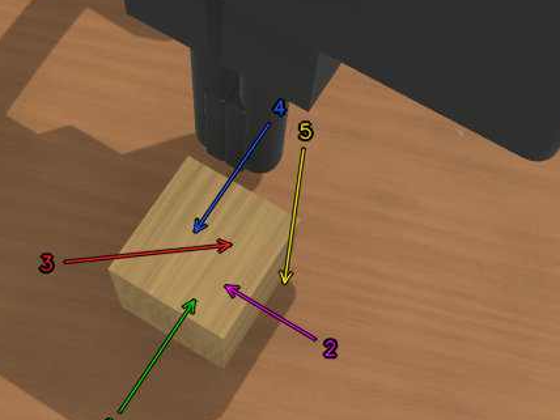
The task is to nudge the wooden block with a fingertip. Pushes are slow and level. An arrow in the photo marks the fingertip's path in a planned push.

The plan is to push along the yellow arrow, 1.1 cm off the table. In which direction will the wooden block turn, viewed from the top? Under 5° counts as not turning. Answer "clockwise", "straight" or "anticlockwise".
clockwise
